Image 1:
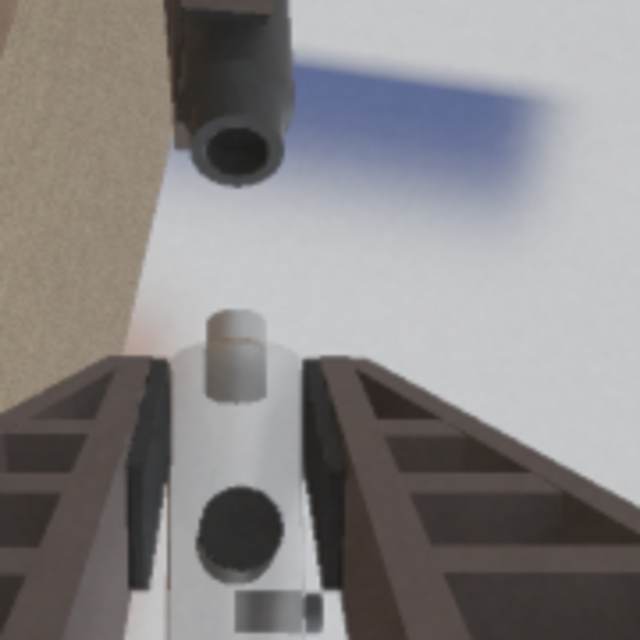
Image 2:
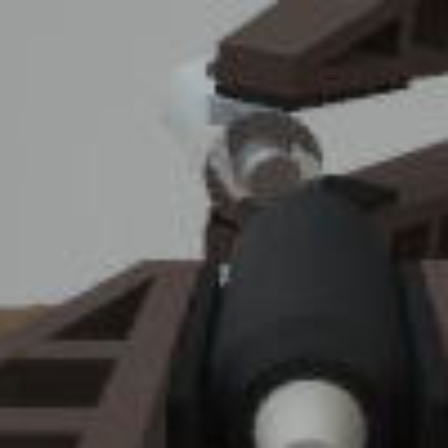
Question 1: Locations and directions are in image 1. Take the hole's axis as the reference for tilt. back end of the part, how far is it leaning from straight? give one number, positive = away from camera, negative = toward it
+15°
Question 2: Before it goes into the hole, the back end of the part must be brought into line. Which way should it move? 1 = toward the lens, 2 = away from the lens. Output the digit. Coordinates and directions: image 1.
1
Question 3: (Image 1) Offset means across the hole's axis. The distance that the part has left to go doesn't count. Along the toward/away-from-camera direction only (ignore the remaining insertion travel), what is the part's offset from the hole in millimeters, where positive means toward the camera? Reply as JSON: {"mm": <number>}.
{"mm": -3.8}
